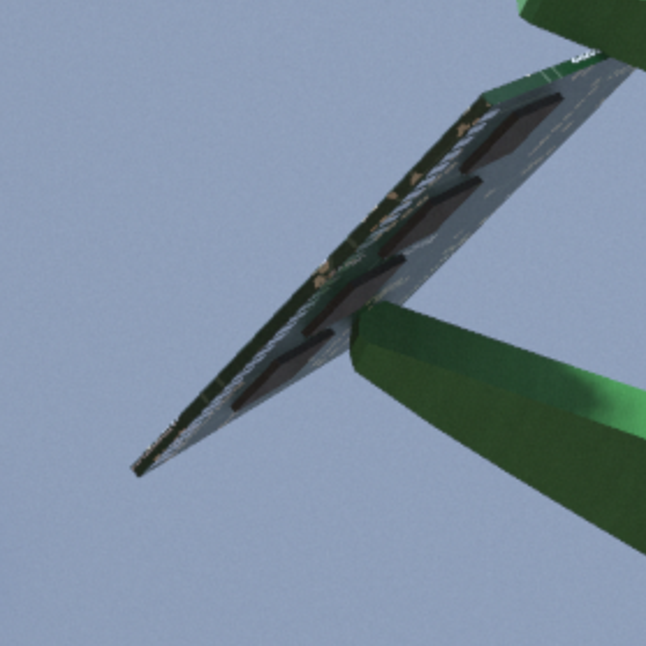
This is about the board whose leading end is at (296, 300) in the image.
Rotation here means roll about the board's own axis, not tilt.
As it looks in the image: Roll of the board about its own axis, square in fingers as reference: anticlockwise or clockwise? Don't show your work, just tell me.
clockwise
